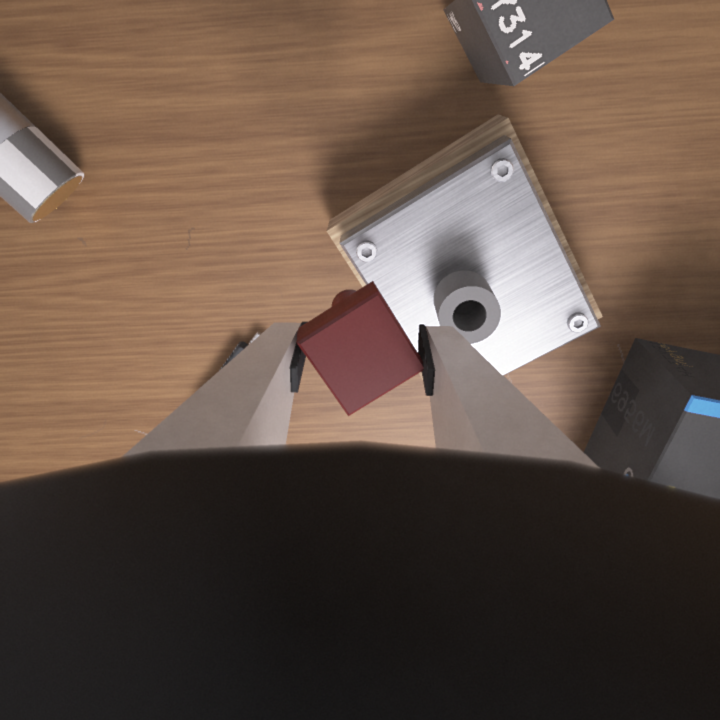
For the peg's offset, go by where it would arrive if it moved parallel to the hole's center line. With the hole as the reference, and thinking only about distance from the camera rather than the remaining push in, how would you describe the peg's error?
Closer to the camera than the target
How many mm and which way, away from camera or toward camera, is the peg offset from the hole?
13 mm toward the camera.
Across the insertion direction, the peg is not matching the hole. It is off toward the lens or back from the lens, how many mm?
Toward the lens, 13 mm.
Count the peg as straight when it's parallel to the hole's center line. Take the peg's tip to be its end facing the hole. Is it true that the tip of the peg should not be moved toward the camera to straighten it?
No
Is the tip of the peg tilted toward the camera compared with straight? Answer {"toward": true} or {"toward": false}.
{"toward": false}
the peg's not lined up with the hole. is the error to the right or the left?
to the left
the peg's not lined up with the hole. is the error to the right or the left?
to the left
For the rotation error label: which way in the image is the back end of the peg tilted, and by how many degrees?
Right, 7°
